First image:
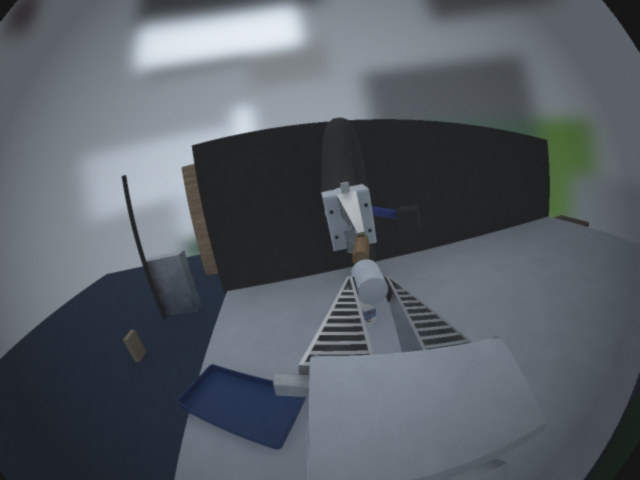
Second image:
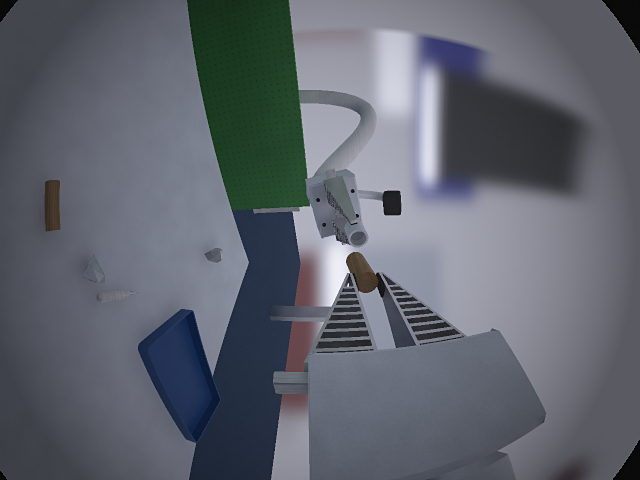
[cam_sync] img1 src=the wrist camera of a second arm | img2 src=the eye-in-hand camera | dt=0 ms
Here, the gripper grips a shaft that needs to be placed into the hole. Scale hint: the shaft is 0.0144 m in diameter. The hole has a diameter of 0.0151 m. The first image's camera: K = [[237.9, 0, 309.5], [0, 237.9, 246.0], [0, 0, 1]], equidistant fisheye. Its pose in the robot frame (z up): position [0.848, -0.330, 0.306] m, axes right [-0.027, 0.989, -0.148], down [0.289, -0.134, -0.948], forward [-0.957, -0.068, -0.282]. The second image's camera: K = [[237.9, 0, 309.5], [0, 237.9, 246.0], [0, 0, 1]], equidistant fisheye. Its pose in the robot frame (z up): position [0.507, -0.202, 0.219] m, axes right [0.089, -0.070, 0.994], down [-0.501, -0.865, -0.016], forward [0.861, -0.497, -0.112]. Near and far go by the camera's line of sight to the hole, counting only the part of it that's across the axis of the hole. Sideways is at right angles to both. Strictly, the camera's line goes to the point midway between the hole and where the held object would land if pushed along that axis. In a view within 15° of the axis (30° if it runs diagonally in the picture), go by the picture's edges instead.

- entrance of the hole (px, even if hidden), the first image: [365, 272]
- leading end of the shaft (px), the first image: [360, 258]
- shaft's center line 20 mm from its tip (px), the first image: [361, 248]
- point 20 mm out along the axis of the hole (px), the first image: [359, 259]
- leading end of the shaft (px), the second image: [355, 260]
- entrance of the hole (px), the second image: [358, 238]
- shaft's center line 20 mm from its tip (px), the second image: [360, 270]
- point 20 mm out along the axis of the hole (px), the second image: [362, 249]
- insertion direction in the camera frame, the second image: [-0.01, -0.50, 0.87]
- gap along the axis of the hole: 41.5 mm
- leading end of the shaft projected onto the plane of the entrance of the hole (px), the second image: [347, 235]
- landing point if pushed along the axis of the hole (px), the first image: [370, 284]
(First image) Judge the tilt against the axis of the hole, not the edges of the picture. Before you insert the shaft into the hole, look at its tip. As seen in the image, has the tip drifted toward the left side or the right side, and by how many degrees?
The left side, 12.6 degrees
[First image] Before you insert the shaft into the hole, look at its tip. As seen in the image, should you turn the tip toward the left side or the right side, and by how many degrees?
The right side, 12.6 degrees
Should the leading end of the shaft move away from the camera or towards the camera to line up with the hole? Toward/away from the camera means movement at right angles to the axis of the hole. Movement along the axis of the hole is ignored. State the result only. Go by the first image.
towards
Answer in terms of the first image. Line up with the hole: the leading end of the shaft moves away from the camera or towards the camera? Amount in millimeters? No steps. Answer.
11.3 mm towards
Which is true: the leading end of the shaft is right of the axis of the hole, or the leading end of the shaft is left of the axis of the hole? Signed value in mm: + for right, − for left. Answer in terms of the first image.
0.5
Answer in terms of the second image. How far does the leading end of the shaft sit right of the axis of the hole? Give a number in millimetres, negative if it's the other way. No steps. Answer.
-8.9
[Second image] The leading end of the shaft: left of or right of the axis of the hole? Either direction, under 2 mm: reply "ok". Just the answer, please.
left
